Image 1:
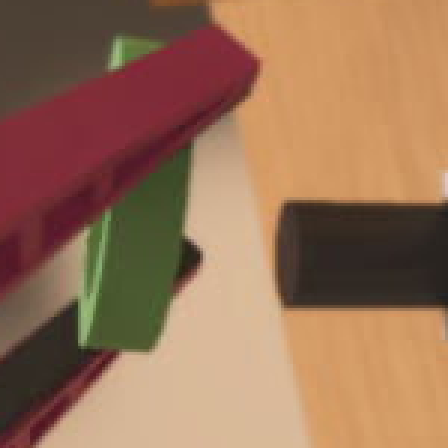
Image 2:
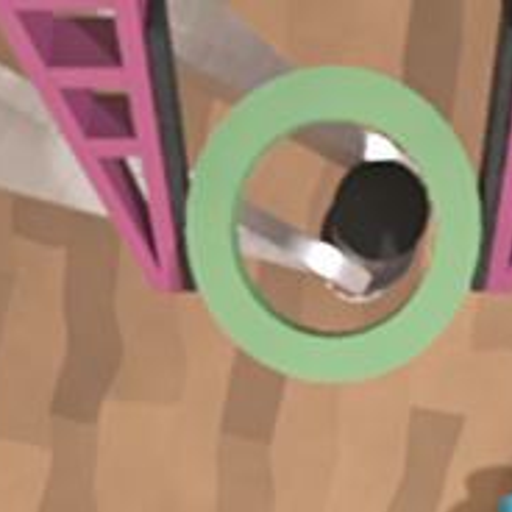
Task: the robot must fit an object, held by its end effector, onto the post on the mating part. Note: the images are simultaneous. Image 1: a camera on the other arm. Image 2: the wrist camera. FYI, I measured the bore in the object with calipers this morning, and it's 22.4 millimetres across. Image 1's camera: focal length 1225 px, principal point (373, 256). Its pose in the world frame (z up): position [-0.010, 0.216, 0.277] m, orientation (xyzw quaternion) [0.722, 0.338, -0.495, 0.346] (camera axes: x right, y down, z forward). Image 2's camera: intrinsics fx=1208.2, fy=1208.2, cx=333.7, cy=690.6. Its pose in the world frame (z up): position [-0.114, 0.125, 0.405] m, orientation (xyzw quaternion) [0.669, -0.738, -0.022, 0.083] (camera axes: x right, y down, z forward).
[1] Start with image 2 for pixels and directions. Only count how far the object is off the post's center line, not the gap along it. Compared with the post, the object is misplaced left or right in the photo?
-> Left

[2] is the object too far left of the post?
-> yes

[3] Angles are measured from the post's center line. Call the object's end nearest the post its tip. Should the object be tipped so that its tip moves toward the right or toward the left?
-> Its tip should move toward the left.

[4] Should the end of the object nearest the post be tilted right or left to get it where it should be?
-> left

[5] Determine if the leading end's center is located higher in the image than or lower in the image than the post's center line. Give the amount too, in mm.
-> 3.2 mm lower

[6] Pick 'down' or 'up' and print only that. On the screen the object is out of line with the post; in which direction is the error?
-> down

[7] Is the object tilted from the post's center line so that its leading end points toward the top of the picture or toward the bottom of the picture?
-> Up

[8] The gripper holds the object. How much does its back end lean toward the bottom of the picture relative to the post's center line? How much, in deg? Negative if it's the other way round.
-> 5
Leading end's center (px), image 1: (166, 201)
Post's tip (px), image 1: (285, 254)
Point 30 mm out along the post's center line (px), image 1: (2, 252)
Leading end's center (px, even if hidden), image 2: (335, 230)
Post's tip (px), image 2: (380, 210)
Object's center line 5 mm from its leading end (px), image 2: (333, 231)
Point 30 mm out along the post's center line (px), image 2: (391, 183)
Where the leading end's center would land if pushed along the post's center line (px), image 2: (335, 238)
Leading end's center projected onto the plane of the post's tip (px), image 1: (293, 203)

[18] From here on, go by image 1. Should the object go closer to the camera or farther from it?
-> Farther
